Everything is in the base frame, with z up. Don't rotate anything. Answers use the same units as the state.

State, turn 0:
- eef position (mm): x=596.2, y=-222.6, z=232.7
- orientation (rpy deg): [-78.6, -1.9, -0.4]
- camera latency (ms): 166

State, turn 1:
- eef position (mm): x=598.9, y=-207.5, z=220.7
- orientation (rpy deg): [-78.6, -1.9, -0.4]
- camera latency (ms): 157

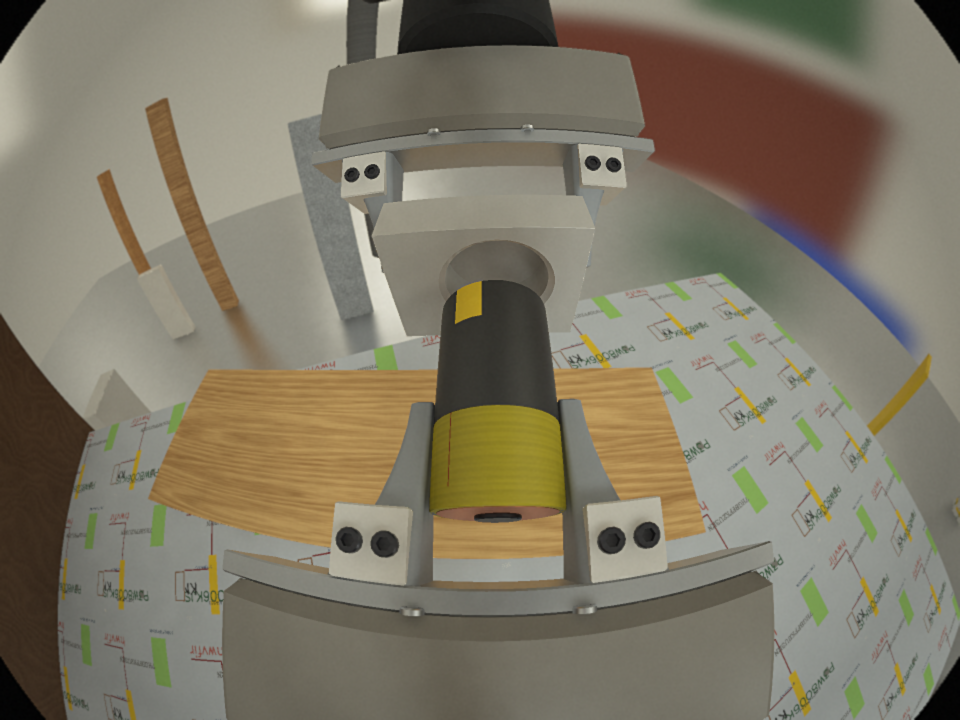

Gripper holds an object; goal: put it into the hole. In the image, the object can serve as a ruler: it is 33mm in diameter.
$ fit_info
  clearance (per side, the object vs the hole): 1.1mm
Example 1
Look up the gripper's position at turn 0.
x=596.2, y=-222.6, z=232.7
